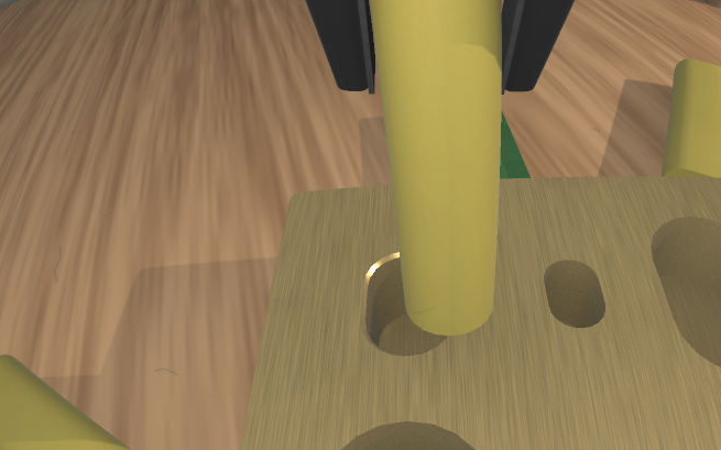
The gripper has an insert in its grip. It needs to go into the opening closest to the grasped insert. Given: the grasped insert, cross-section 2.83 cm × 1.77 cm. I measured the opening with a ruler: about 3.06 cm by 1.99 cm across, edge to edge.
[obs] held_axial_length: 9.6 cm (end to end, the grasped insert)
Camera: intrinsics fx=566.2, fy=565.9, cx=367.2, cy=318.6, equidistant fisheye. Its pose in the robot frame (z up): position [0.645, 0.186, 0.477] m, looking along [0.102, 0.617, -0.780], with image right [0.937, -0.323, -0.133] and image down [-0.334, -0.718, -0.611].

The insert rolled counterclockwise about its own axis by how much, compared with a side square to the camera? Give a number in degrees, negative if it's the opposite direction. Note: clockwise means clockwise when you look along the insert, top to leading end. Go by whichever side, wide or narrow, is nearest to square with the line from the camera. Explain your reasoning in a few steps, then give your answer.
Across its leading end, its midline runs from (404, 283) to (490, 280)
Square to the camera, that would run from (405, 282) to (490, 281)
So it's rolled about 2° counterclockwise
=> +2
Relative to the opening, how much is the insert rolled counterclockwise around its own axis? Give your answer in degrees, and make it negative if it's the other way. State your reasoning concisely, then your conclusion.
Across its leading end, its midline runs from (404, 283) to (490, 280)
Matched to the opening, that would run from (404, 283) to (490, 280)
So it's rolled about 0°
=> 0
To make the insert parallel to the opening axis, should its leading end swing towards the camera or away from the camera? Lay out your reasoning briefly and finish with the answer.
If it were straight, the insert would be seen about 41° from end-on
It's seen about 44° from end-on
Its top leans 44 - 41 = 3° away from the camera, so its leading end points towards the camera
=> away
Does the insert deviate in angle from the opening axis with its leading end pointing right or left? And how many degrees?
left, 1 deg
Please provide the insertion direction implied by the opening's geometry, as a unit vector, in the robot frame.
[0.00, 0.00, -1.00]
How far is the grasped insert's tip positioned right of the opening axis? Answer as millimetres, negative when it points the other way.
+9.2
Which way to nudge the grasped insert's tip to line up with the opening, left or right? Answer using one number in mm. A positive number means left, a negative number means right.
+9.2
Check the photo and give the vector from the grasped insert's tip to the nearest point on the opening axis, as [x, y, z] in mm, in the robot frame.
[-5.5, 12.2, 0.0]
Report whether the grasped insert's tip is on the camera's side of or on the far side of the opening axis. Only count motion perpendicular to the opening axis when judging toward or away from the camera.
camera's side
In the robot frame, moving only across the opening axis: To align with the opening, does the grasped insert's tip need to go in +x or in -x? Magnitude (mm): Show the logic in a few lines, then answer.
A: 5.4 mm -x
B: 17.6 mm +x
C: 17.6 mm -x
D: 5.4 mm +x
Move right ≈ -9.2 mm, along [0.94, -0.33, 0.00]
Move away from the camera ≈ 9.7 mm, along [0.33, 0.94, 0.00]
x: -9.2 × 0.94 + 9.7 × 0.33 = -5.4 mm
=> A
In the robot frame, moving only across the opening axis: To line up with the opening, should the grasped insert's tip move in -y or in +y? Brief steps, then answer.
Move right ≈ -9.2 mm, along [0.94, -0.33, 0.00]
Move away from the camera ≈ 9.7 mm, along [0.33, 0.94, 0.00]
y: -9.2 × -0.33 + 9.7 × 0.94 = 12.2 mm
=> +y
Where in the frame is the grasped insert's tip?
(447, 281)
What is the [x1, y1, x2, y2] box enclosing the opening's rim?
[364, 253, 450, 352]
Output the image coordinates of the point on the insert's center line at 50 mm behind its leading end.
(437, 49)
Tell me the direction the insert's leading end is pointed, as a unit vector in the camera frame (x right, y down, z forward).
[0.12, 0.65, 0.75]
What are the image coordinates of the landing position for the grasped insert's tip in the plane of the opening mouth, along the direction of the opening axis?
(449, 329)
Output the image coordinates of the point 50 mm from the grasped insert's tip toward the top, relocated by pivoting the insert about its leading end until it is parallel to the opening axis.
(435, 56)
